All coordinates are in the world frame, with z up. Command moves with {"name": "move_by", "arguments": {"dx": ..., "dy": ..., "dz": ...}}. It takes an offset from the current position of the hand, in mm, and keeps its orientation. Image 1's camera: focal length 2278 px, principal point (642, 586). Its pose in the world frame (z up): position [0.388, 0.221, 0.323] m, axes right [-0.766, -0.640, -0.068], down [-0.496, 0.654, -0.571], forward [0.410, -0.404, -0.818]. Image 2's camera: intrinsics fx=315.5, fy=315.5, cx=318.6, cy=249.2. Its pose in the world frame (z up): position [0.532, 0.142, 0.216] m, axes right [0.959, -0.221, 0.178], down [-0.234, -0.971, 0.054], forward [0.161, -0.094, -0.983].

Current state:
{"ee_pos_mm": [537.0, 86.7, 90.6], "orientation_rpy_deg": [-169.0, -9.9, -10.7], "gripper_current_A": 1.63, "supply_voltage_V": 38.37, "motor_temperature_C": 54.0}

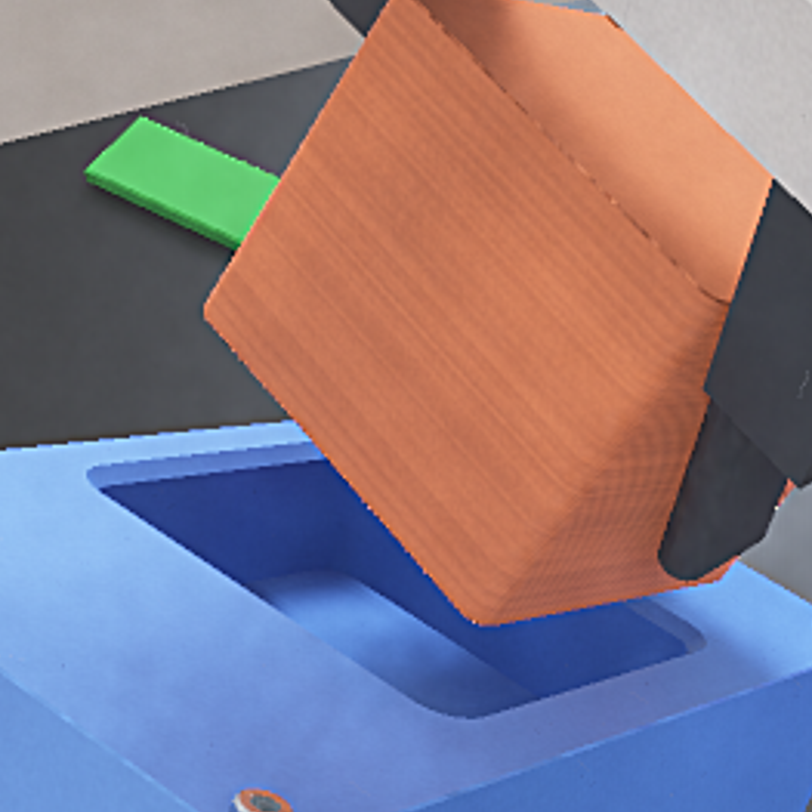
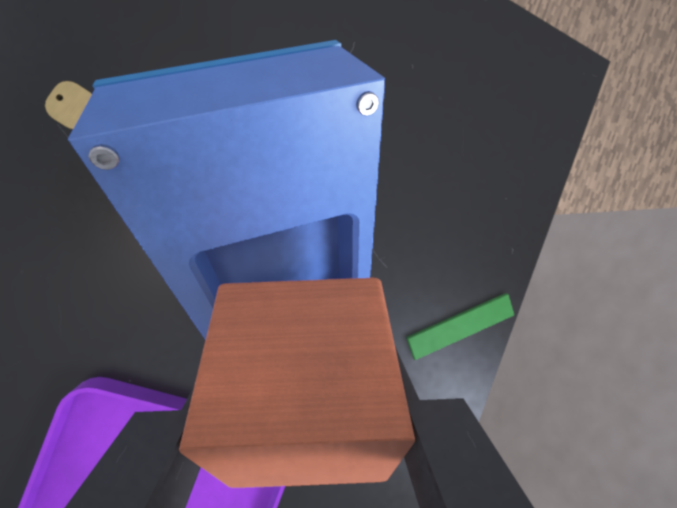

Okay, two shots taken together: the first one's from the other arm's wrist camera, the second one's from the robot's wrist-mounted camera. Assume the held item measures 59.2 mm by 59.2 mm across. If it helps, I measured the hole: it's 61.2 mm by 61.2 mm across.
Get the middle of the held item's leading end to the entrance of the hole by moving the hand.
{"name": "move_by", "arguments": {"dx": -2.6, "dy": 16.3, "dz": -5.2}}

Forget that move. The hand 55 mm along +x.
{"name": "move_by", "arguments": {"dx": 55.0, "dy": 0.0, "dz": 0.0}}
